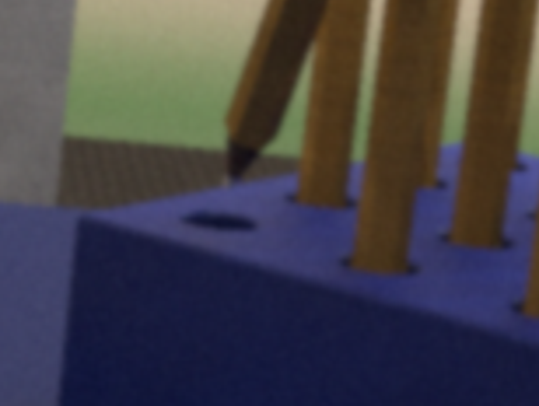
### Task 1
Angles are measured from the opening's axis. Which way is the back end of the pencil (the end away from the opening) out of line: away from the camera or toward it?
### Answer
Toward it

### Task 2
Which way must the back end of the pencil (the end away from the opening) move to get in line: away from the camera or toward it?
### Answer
Away from the camera

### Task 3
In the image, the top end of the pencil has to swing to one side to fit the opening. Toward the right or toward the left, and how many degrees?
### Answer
Toward the left, 10°

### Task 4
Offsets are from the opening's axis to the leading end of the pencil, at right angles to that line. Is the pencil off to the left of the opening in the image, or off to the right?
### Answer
It's off to the right.

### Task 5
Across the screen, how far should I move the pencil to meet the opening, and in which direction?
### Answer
1.0 mm to the left
